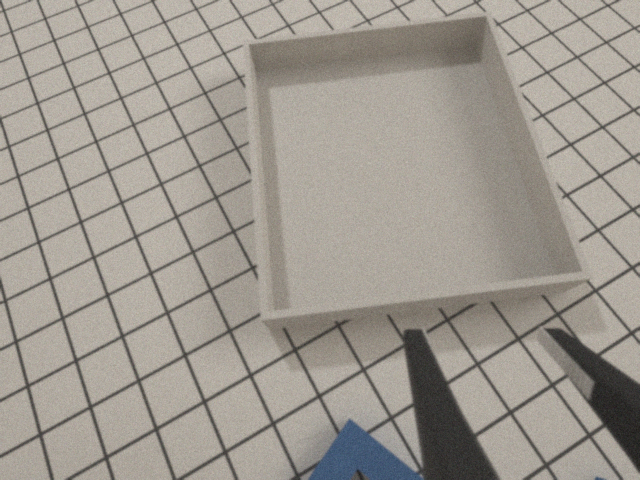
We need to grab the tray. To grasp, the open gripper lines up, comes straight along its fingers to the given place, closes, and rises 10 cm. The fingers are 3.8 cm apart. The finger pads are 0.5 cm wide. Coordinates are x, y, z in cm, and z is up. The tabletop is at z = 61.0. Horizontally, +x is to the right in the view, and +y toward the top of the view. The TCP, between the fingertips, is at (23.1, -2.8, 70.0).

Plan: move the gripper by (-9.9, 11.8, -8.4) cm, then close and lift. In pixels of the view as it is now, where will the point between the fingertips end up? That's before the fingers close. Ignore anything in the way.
(255, 170)

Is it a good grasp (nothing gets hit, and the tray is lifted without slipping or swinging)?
Yes.
